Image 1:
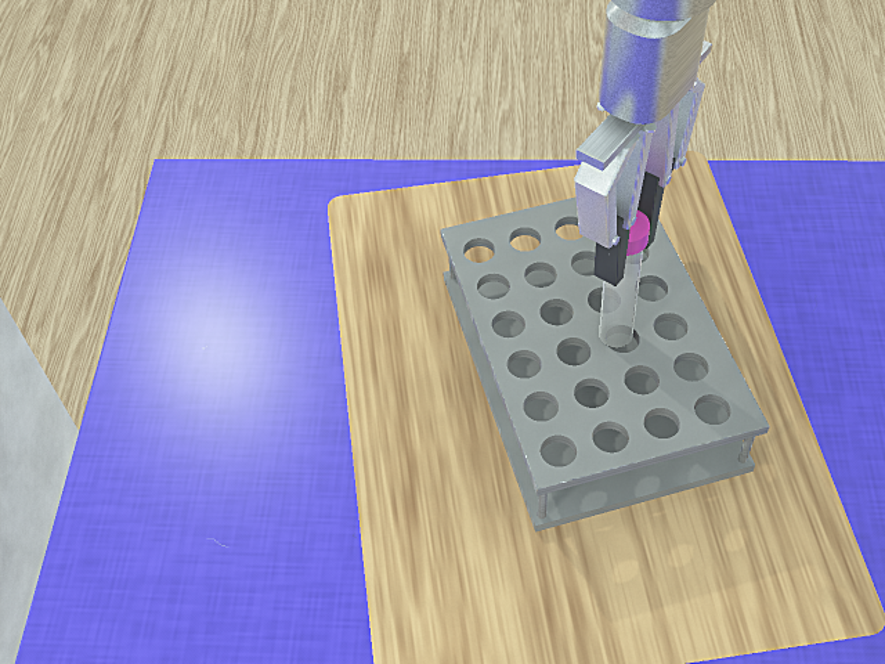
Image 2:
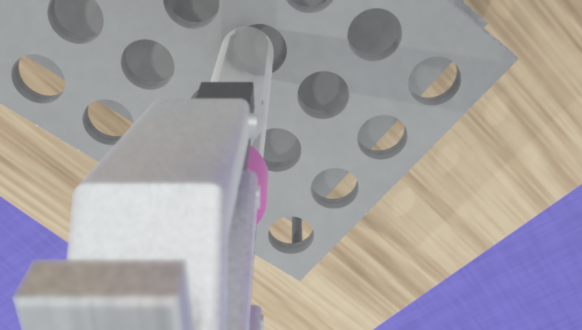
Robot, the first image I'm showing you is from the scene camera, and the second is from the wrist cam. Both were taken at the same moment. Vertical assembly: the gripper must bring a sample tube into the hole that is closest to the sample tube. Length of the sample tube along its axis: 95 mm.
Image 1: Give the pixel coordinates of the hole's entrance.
(622, 338)
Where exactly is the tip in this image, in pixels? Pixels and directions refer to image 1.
(615, 335)
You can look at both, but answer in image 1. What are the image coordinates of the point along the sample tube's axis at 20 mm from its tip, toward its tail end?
(617, 314)
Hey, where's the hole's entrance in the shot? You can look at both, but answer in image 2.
(259, 50)
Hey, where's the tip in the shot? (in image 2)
(247, 50)
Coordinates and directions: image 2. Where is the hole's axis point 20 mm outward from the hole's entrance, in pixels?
(257, 70)
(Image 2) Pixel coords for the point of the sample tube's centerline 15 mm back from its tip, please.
(244, 67)
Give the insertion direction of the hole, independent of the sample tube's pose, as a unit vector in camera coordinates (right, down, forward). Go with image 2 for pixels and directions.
[0.00, -0.50, 0.87]
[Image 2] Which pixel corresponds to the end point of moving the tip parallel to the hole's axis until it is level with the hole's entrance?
(247, 50)
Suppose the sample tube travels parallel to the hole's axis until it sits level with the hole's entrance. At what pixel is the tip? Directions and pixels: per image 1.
(615, 335)
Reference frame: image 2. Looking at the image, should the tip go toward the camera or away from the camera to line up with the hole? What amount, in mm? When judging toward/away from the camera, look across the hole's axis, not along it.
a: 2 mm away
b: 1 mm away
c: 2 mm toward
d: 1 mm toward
d
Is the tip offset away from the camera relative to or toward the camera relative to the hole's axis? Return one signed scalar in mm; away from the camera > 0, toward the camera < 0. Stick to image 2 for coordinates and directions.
1
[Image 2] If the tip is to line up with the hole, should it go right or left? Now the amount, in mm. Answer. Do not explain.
4 mm right
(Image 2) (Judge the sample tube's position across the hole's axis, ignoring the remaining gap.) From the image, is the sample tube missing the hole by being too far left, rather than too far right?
Yes
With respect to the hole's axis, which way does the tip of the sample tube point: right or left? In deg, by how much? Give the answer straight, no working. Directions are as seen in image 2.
0.6° right
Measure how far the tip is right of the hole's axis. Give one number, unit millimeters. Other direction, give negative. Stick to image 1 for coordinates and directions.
-4
